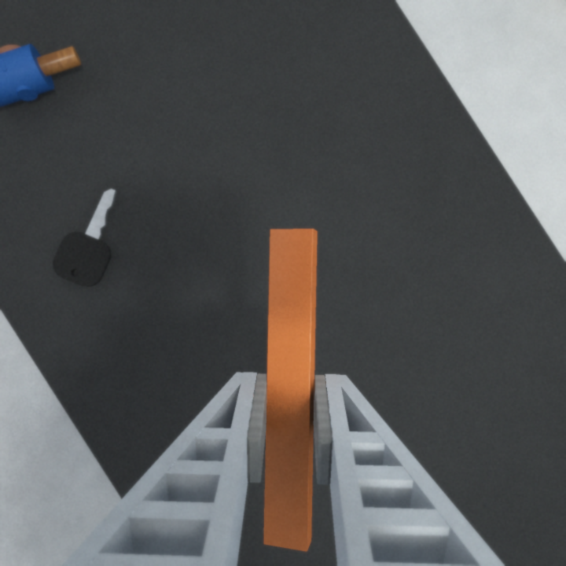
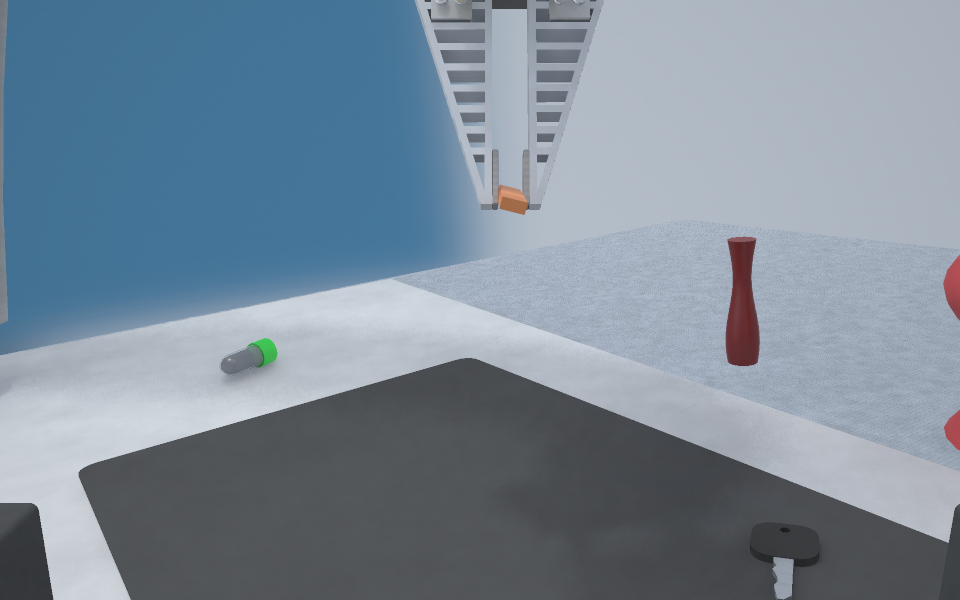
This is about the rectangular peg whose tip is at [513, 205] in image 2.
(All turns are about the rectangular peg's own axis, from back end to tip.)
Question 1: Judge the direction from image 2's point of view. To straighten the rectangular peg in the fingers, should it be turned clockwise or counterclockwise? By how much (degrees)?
14.1° counterclockwise
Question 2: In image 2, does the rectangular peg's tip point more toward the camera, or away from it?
toward
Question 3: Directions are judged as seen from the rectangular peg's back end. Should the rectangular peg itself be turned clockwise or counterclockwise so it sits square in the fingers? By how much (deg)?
14.1° clockwise
